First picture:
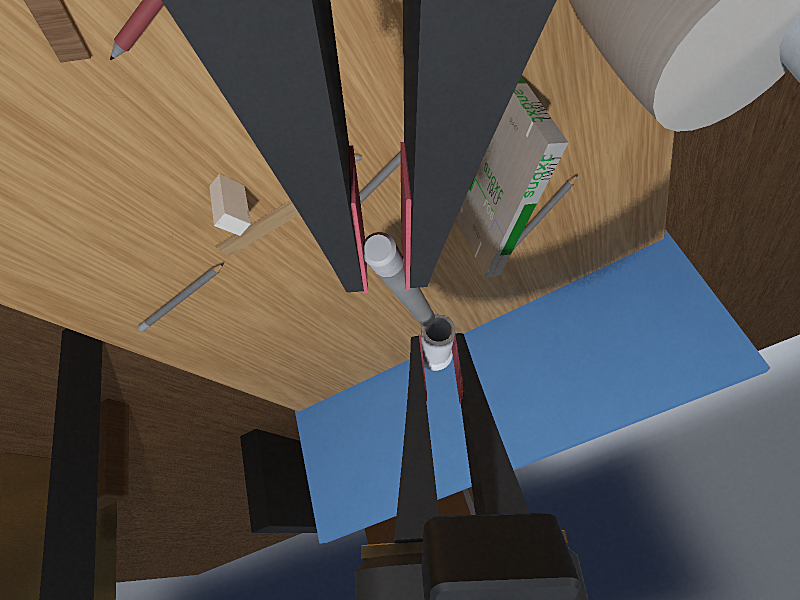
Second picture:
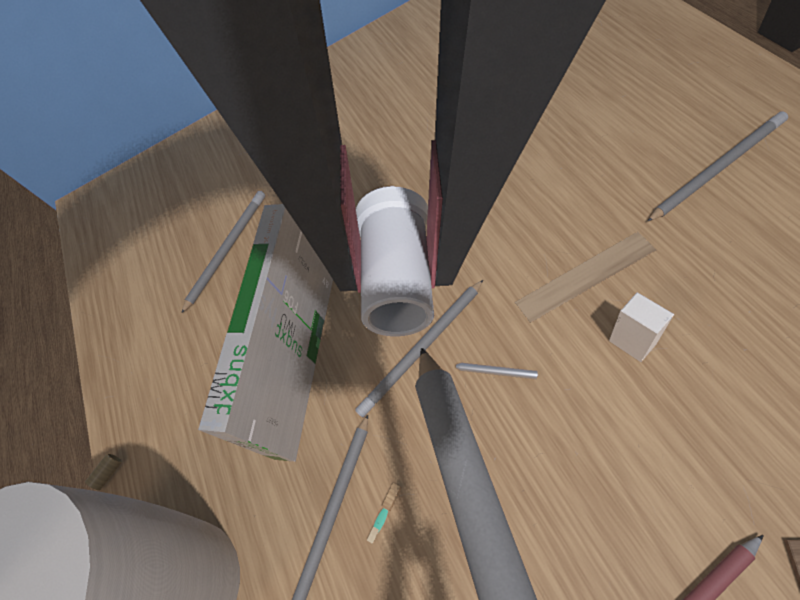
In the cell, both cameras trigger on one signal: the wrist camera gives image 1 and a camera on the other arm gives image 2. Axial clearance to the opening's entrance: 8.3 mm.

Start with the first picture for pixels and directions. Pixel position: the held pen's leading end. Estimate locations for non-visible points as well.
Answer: (428, 320)
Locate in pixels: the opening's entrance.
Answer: (438, 329)
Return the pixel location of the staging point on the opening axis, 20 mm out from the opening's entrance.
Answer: (440, 312)
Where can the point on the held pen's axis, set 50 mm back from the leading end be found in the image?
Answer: (418, 306)
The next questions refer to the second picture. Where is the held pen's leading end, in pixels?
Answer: (422, 349)
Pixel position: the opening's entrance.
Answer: (397, 319)
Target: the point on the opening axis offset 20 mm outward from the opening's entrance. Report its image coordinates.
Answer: (401, 391)
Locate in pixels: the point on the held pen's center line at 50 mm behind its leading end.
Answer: (489, 545)
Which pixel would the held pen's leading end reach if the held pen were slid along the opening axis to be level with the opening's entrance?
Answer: (419, 320)
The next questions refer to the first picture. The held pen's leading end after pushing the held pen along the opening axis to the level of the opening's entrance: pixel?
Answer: (427, 327)
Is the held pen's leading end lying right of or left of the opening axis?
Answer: Left
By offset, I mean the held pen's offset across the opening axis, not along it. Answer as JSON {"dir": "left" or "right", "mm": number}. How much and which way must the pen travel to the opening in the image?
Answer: {"dir": "right", "mm": 6}
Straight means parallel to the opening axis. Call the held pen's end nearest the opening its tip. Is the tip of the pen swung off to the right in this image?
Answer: Yes.
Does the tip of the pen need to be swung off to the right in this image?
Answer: No.
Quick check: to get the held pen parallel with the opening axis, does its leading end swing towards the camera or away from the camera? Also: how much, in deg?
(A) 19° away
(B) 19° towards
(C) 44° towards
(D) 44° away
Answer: B
